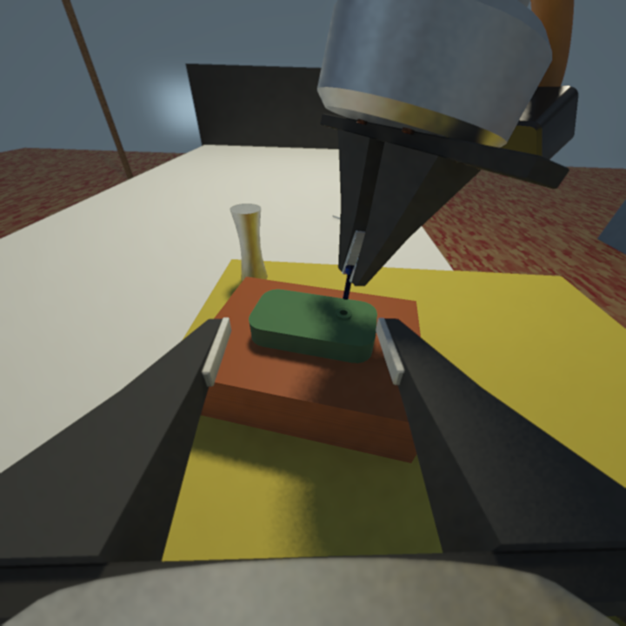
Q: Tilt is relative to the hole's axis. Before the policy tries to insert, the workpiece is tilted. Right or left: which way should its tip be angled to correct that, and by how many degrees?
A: Right, 3 degrees

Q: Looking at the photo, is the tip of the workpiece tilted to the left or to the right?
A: To the left.

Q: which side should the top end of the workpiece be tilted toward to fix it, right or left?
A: left
